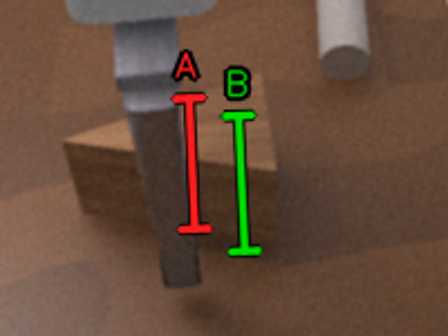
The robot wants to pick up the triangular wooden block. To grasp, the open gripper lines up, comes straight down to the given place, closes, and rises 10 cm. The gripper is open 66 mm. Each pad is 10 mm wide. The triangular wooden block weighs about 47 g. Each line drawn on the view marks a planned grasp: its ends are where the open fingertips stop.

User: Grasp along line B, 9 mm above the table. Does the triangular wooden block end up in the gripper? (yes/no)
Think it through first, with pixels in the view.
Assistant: Open fingertips: (238, 115) and (244, 251)
Way in: clear.
The fingers overlap it by 35 mm from their tips.
Width at the pads: 43 mm
Once gripped, the pads press on it about 15° from head-on.
Weight: about 47 g
Center of mass: (203, 165), 14 mm horizontally from the middle of where it's gripped
The pads can hold that.
Answer: yes
